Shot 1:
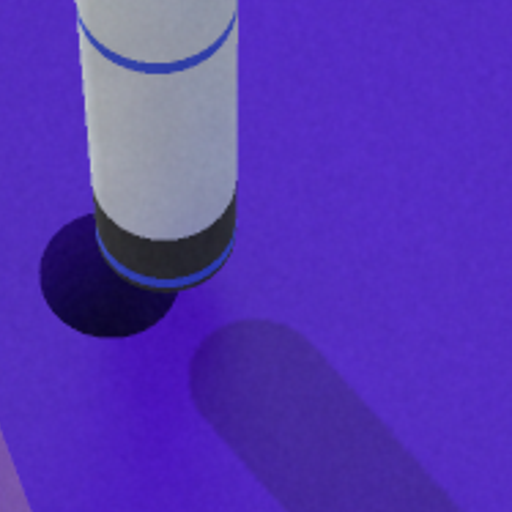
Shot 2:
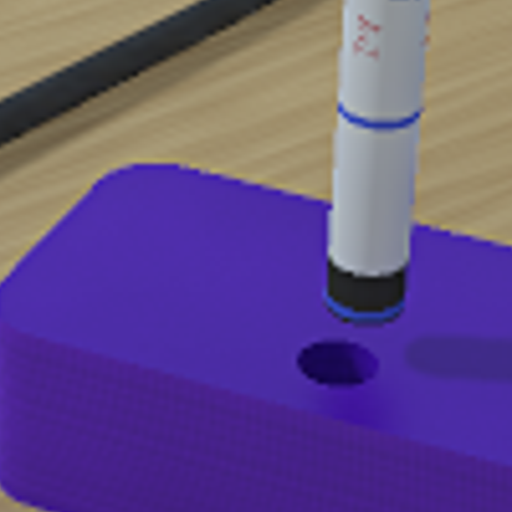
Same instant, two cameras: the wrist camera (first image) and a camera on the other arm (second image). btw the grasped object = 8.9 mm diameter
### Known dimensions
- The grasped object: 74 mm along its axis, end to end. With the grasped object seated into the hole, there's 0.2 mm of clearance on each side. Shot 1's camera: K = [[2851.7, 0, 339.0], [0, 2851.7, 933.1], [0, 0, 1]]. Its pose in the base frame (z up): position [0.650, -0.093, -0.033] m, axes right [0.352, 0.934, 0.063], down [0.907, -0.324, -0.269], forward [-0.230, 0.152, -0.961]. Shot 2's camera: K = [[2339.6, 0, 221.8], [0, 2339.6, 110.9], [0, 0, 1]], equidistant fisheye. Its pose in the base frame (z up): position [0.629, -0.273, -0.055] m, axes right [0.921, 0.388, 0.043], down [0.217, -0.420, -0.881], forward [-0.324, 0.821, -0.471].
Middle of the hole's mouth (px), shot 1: [110, 274]
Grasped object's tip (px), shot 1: [166, 229]
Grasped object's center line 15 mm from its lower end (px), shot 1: [161, 101]
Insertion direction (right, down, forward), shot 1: [-0.06, 0.27, 0.96]
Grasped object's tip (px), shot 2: [365, 303]
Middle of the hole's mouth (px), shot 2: [338, 363]
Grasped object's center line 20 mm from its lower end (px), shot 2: [376, 150]
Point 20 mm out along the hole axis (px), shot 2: [350, 211]
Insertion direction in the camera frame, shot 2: [-0.04, 0.88, 0.47]
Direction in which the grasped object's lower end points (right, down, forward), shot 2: [-0.03, 0.87, 0.49]
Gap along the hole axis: 7 mm
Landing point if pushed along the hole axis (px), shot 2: [360, 351]
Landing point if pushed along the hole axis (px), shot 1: [165, 279]
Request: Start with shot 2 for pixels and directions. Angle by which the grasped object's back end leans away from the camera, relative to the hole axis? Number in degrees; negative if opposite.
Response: -1.4
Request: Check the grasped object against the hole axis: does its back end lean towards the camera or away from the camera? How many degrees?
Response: 1.4° towards
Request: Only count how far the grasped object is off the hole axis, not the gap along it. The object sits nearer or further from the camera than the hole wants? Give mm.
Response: Further, 3 mm.
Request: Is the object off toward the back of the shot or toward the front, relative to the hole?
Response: Toward the back
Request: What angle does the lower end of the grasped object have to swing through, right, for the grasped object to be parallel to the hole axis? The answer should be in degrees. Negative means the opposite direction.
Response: -0.5
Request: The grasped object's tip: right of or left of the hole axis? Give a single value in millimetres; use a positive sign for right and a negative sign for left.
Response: 2
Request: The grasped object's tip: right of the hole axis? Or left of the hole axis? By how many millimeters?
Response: 2 mm right
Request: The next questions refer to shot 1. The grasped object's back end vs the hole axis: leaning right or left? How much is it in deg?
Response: 1.5° left
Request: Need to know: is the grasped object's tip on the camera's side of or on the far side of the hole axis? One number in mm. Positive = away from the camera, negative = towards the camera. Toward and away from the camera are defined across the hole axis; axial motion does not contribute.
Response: 0
